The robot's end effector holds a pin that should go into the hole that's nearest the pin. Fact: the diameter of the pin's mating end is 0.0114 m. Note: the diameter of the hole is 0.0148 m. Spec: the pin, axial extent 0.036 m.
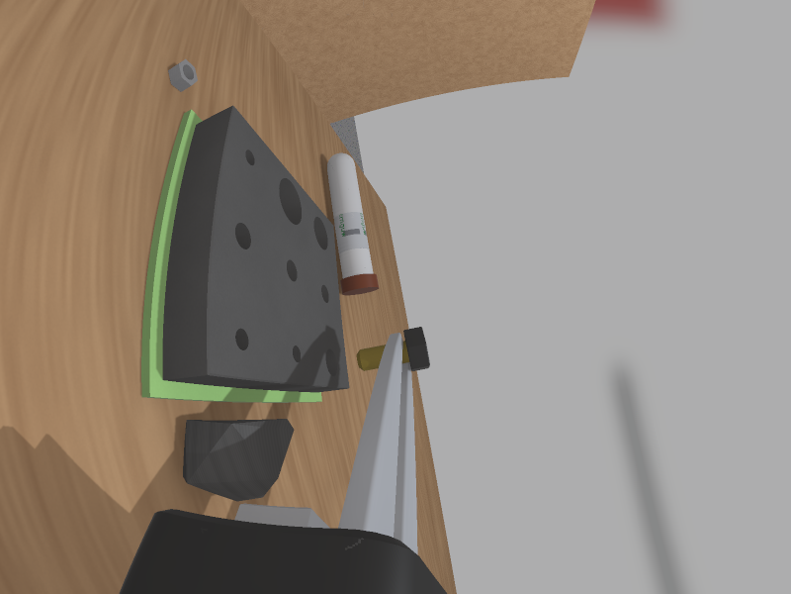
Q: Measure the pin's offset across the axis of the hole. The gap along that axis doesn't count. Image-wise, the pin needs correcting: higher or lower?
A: Higher
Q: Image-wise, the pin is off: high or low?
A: Low
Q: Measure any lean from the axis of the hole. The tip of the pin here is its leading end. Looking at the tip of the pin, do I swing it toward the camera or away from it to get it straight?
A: Away
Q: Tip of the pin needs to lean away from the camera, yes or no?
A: Yes
